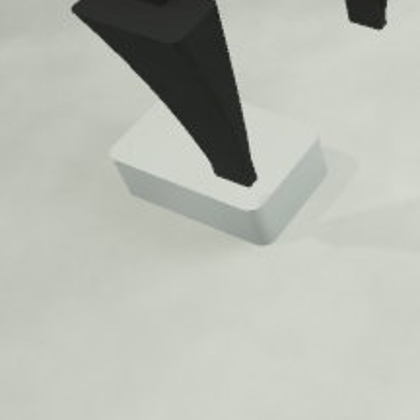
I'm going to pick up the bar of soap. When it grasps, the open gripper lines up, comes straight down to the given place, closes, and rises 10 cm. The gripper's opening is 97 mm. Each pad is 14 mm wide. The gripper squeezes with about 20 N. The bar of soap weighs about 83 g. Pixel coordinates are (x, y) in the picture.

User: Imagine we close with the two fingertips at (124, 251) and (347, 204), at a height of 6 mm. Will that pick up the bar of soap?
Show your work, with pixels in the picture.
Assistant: Way in: clear.
The fingers overlap it by 18 mm from their tips.
They meet a corner or a slope.
That's too steep for friction to hold.
Answer: No
